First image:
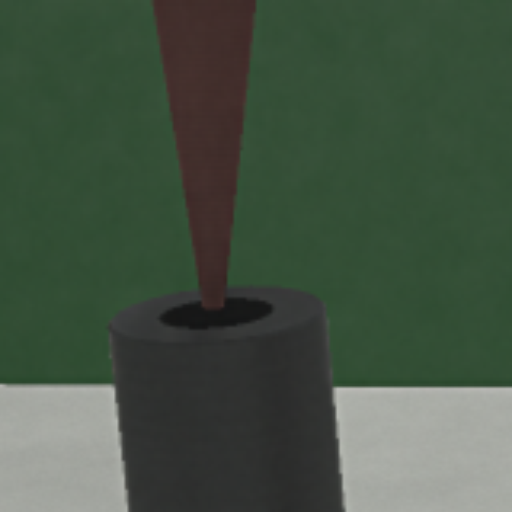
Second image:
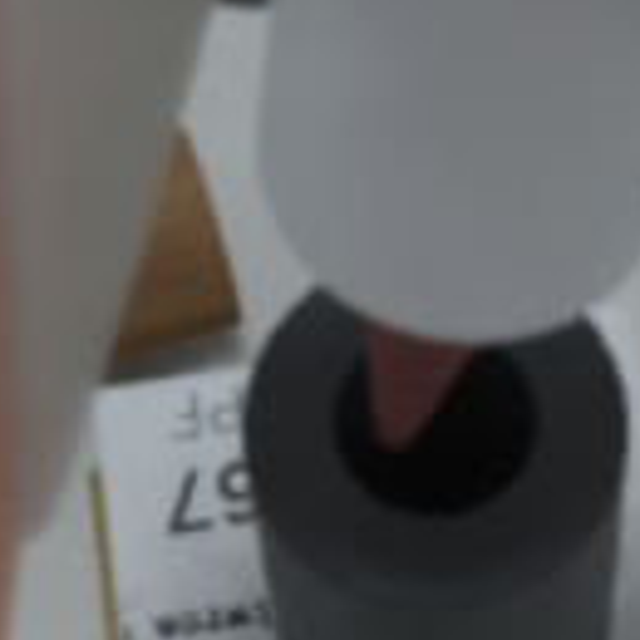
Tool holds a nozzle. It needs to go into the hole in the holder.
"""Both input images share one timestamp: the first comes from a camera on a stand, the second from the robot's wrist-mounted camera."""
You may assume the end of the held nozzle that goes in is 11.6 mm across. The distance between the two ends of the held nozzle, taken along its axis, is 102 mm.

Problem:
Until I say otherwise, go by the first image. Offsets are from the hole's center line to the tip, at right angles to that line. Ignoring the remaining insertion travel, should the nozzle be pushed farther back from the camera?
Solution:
Yes.
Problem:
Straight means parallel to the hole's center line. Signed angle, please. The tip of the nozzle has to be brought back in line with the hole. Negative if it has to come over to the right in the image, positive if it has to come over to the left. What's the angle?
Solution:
-4°
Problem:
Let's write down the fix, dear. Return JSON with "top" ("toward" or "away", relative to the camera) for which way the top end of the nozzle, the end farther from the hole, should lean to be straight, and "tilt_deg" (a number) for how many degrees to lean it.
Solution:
{"top": "toward", "tilt_deg": 6}
